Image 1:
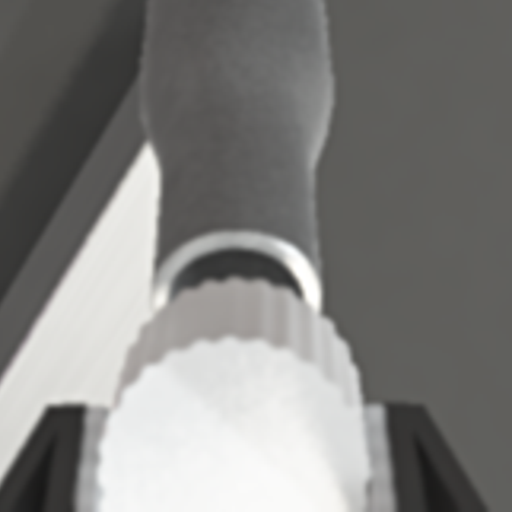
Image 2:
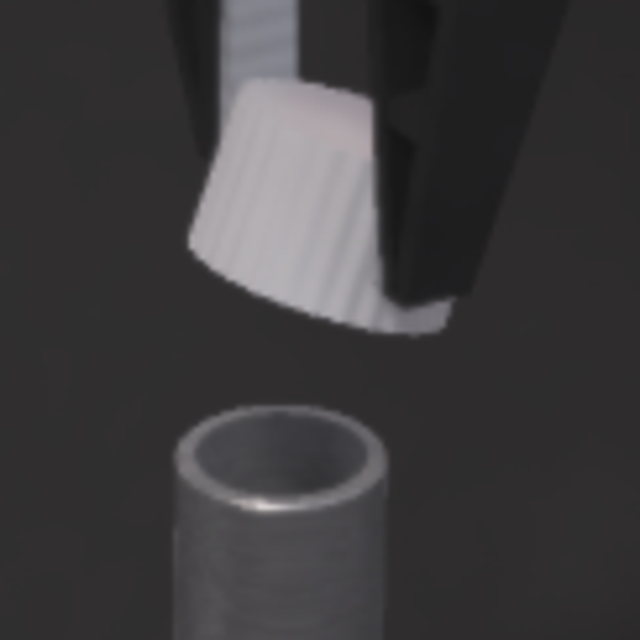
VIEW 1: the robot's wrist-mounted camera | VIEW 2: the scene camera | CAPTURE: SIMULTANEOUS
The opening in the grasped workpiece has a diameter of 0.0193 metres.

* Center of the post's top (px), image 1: (236, 303)
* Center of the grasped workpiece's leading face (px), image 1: (238, 400)
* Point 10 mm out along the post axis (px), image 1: (236, 376)
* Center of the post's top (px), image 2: (281, 454)
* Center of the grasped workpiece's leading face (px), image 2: (316, 281)
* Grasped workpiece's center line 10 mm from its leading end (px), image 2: (353, 172)
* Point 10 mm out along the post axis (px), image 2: (283, 351)
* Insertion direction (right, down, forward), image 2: [-0.04, 0.93, 0.36]
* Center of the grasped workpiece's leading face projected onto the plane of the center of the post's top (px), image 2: (313, 446)
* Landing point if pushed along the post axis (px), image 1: (238, 280)
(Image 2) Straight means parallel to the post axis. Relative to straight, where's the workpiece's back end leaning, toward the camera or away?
It's leaning away from the camera.
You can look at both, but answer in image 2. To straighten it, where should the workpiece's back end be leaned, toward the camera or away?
It should be leaned toward the camera.
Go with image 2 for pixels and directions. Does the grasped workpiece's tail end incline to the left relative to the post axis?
No
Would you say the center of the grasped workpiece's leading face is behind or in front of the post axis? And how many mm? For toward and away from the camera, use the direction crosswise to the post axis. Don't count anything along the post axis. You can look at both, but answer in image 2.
Behind, 1.4 mm
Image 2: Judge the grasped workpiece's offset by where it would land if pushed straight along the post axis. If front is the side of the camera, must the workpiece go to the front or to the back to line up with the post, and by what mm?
To the front, 1.4 mm.
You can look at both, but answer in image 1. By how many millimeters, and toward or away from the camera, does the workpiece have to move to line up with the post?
3.0 mm away from the camera.
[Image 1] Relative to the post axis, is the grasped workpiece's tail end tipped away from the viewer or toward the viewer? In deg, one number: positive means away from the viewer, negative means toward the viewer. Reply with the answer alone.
-22
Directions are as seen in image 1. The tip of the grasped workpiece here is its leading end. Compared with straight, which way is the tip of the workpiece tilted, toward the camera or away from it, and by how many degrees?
Away from the camera, 22°
